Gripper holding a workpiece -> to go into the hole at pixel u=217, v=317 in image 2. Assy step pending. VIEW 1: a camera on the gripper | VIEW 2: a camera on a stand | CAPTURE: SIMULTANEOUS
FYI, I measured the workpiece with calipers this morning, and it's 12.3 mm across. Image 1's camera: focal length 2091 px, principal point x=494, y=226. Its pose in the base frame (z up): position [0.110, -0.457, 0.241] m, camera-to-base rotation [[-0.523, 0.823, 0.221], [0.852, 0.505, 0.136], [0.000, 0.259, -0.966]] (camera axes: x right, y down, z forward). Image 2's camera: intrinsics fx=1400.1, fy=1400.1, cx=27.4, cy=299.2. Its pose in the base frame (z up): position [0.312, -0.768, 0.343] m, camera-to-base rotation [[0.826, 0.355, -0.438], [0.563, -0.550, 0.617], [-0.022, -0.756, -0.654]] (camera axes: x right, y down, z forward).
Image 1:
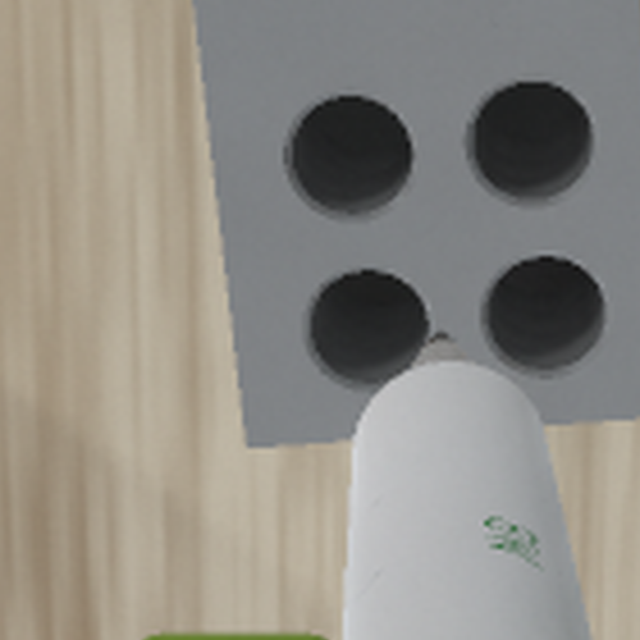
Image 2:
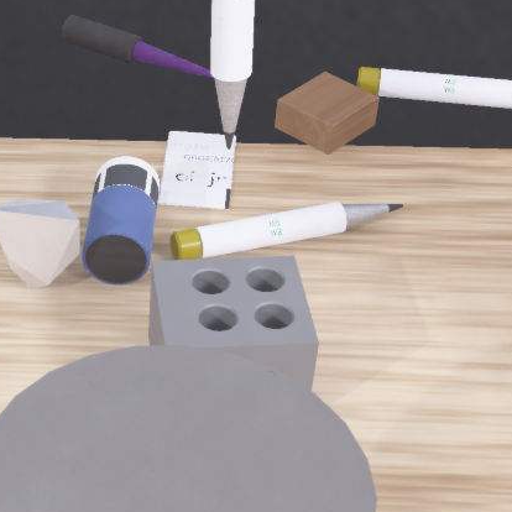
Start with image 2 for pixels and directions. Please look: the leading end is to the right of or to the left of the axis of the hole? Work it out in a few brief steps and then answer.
Leading end at x=228, y=148, hole at x=217, y=317
Gap along the axis ≈ 61.3 mm
Pushed straight in, it lands at x=215, y=296
Its miss has a component of 3.7 px to the left
Scale that way ≈ 2.97 px/mm
Offset = 3.7 / 2.97 = 1.2 mm
Answer: Left

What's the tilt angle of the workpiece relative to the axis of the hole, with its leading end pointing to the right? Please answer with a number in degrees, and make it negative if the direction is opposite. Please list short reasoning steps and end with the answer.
Leading end at x=228, y=148
30 mm back along its center line: x=231, y=63
If it were straight, that would be at x=236, y=65
The difference has a component of 4.9 px to the left
At about 3.36 px/mm, that's 4.9 / 3.36 = 1.5 mm
Its back end leans asin(1.5 / 30) = 3° that way, so its leading end points to the right
Answer: 3

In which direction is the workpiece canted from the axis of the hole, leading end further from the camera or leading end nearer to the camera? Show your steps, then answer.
If it were straight, the workpiece would be seen about 55° from end-on
It's seen about 58° from end-on
Its back end leans 58 - 55 = 3° further from the camera, so its leading end points nearer to the camera
Answer: Nearer

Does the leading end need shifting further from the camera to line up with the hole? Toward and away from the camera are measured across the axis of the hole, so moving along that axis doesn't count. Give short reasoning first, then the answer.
Image 2: leading end at x=228, y=148, hole at x=217, y=317
Image 1: leading end at x=440, y=339, hole at x=351, y=156
Let g be the gap along the axis, d the offset away from image 2's camera, and s the offset to the right in image 2
s ≈ -1.3 mm
In image 2 it looks 53.1 mm out along the axis: 0.75 g + 0.66 d = 53.1
In image 1 it looks 10.3 mm across the axis (right is positive): 0.98 d + 0.18 s = 10.3
Solving: g = 61.3 mm, d = 10.7 mm
Answer: No

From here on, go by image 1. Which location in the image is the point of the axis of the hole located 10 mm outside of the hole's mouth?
x=345, y=179

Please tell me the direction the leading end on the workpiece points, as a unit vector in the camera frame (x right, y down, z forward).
[-0.05, -0.22, 0.98]

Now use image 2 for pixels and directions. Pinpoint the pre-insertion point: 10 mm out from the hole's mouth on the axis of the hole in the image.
x=219, y=294

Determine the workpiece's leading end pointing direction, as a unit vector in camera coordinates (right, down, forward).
[0.06, 0.79, 0.61]

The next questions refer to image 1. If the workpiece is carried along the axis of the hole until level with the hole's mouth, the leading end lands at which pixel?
x=455, y=156

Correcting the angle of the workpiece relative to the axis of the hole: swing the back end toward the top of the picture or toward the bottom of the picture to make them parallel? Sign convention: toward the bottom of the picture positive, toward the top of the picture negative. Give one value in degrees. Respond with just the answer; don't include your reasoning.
3

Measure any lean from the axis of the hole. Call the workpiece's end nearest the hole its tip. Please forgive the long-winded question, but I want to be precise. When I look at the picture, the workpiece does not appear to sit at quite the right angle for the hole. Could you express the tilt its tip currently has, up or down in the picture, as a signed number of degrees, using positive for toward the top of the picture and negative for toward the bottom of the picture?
-3°
